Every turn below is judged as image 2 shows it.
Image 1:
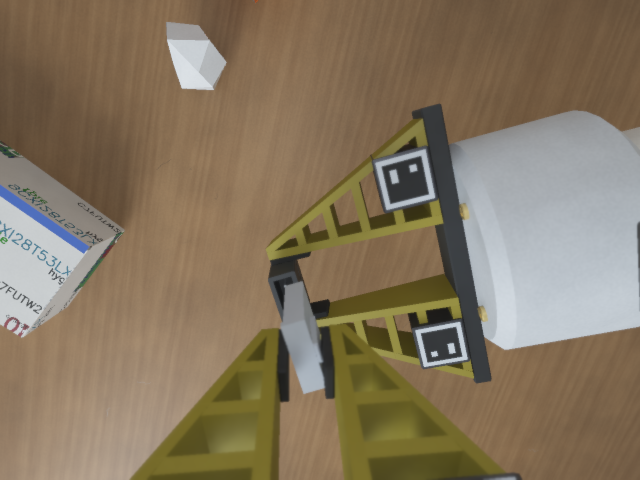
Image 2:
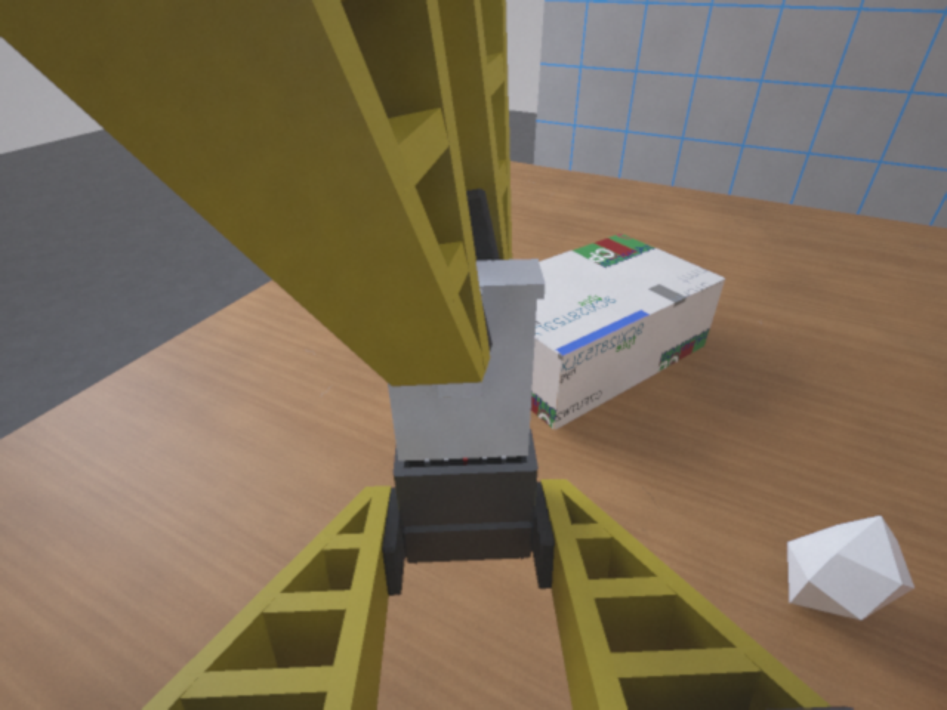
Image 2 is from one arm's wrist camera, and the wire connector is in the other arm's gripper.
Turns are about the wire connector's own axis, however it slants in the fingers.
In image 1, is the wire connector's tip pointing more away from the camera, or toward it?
Away
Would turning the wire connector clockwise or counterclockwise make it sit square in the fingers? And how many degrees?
Clockwise, 14 degrees
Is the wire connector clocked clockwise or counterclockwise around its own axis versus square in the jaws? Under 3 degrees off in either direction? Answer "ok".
Counterclockwise
